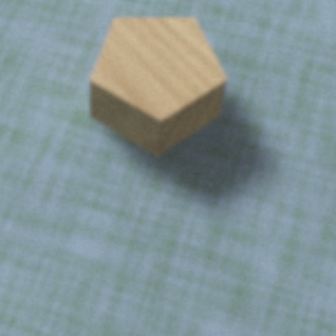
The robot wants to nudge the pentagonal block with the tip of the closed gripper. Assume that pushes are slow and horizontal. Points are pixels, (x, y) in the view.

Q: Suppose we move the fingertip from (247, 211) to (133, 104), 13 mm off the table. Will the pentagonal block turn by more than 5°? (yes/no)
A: yes
